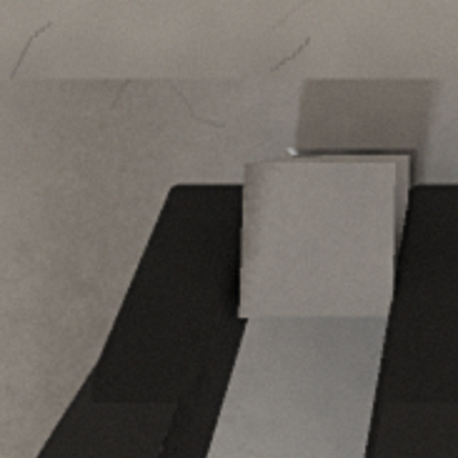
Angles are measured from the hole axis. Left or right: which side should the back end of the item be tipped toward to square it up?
Left
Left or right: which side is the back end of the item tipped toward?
Right
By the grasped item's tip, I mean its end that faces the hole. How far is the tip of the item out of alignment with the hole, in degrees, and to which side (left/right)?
4 degrees, left
